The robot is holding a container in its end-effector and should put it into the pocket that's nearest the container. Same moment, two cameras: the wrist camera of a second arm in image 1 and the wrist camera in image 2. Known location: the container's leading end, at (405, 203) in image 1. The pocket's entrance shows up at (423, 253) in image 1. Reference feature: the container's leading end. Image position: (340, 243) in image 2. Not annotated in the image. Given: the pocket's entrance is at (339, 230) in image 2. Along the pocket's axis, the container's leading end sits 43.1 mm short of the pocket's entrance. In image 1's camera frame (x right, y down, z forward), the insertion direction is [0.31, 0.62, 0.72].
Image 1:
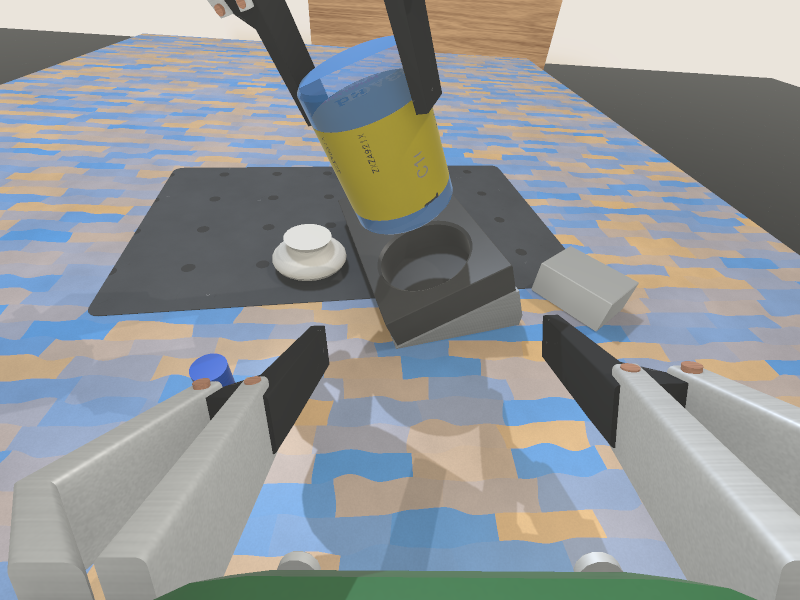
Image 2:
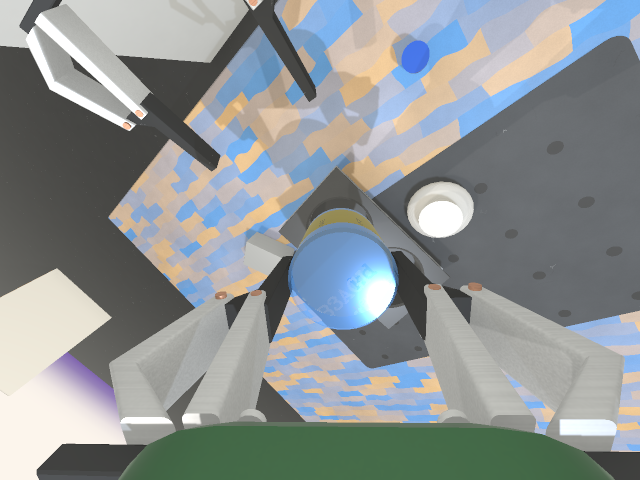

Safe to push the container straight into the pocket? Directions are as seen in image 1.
Yes. It's lined up and straight, so guide it straight in.
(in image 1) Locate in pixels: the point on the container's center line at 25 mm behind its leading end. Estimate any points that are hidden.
(392, 167)
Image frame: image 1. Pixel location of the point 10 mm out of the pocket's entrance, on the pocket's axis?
(419, 243)
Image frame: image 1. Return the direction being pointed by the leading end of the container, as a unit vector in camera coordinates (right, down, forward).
[0.31, 0.62, 0.72]
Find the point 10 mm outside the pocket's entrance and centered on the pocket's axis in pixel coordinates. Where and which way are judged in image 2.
(339, 233)
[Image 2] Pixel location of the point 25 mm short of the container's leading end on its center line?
(340, 252)
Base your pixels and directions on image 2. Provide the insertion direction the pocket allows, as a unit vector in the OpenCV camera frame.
[0.06, -0.25, 0.97]
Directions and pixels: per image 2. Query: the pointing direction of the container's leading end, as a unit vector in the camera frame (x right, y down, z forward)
[0.06, -0.25, 0.97]
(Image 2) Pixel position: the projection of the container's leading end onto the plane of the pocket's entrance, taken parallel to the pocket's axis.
(339, 232)
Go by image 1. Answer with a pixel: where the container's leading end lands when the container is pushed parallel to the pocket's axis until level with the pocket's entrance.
(423, 252)
